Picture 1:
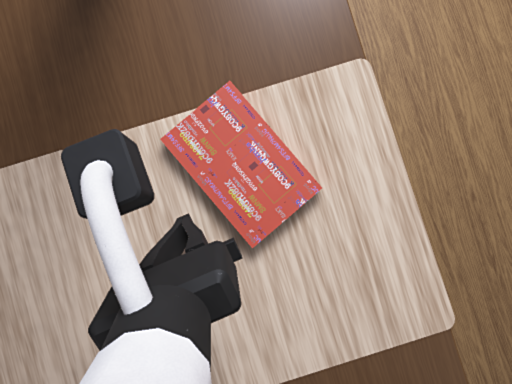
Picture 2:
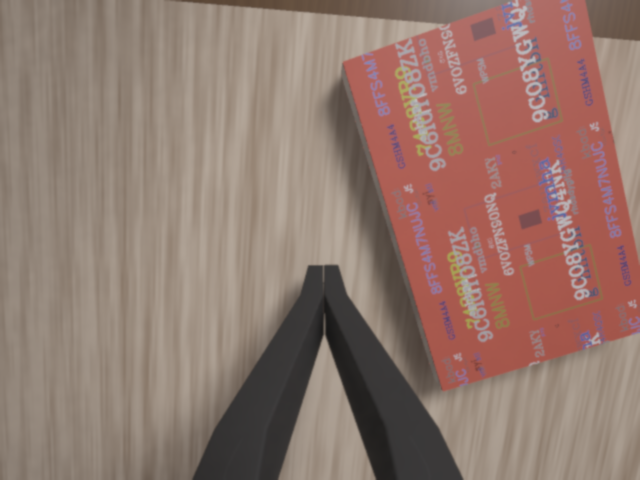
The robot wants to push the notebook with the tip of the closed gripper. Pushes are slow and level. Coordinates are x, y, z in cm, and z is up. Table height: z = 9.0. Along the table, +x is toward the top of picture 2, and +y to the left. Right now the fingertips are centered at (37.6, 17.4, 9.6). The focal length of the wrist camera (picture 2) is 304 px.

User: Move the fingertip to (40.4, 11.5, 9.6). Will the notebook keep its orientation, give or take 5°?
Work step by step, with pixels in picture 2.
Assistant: The push goes from (323, 284) to (471, 217).
In picture 2, it goes mostly right.
The center of mass is at (497, 201).
The push's line passes through the center of mass.
Pushing right, through the center of mass, slides it with almost no turn.
Answer: Yes.

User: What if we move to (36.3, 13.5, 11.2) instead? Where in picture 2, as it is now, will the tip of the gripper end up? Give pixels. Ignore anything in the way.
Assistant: (430, 330)
